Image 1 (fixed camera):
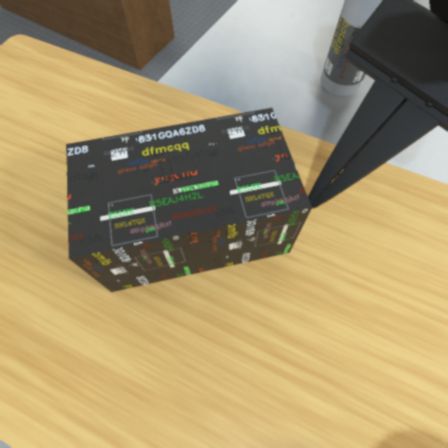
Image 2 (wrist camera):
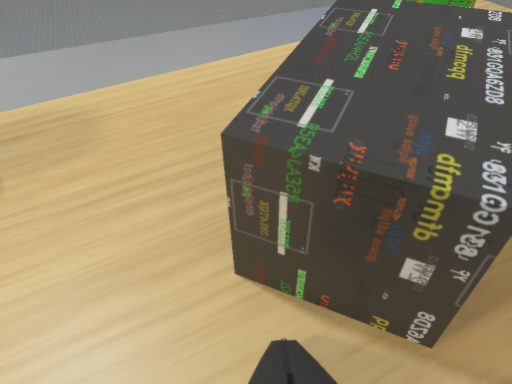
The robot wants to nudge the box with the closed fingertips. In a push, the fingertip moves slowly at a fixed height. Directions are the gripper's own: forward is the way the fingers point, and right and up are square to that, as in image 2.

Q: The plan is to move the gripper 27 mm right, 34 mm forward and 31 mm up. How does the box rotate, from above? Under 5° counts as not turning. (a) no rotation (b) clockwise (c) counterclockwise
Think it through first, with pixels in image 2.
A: The push goes from (283, 348) to (330, 256).
In image 2, it goes mostly up.
The center of mass is at (379, 137). Projected to the push's height, it's at (367, 183).
The push's line passes through the center of mass.
Pushing up, through the center of mass, slides it with almost no turn.
Answer: a
